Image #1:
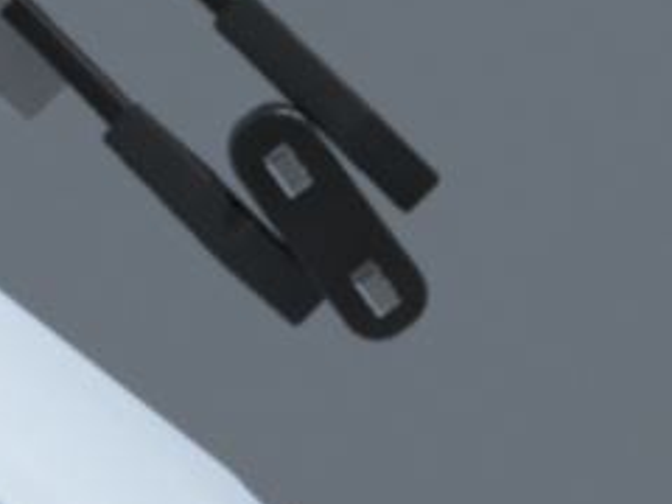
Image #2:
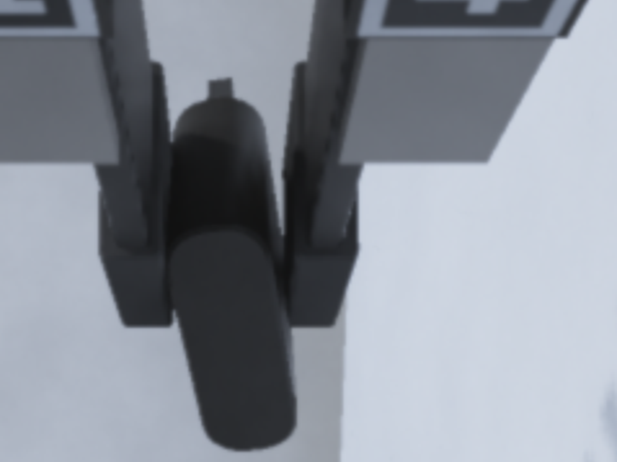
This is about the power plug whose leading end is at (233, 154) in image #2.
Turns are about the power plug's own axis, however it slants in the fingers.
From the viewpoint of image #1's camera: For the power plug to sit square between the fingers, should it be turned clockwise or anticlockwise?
Anticlockwise

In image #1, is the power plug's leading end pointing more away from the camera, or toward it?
Toward

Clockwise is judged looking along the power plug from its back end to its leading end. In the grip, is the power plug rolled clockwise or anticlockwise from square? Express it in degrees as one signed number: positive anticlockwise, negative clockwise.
+9

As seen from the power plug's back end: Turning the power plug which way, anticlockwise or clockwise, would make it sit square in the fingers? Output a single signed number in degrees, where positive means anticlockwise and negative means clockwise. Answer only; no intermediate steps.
-9

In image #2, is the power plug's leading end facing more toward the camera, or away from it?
Away

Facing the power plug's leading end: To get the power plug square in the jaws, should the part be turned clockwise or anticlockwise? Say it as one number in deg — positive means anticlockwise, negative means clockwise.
+9
